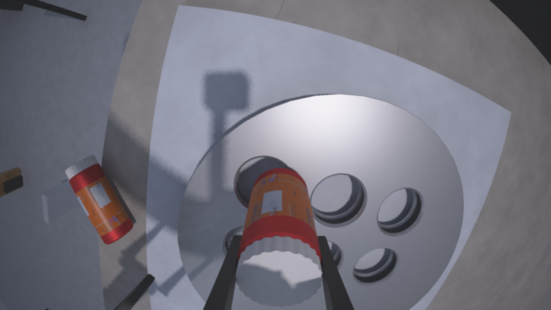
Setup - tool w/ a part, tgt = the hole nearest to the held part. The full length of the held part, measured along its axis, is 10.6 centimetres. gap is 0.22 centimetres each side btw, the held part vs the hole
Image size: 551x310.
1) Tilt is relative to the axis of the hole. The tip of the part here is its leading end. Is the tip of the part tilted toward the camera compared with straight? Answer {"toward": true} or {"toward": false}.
{"toward": true}
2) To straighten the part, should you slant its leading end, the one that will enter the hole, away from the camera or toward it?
away
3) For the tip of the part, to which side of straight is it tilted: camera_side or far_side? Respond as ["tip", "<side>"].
["tip", "camera_side"]
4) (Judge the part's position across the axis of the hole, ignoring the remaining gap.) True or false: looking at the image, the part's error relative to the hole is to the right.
True
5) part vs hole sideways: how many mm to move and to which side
15 mm, left
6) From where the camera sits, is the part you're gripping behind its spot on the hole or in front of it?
Behind
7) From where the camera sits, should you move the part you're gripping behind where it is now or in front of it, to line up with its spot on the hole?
In front
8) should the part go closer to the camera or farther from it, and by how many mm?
closer to the camera, 2 mm
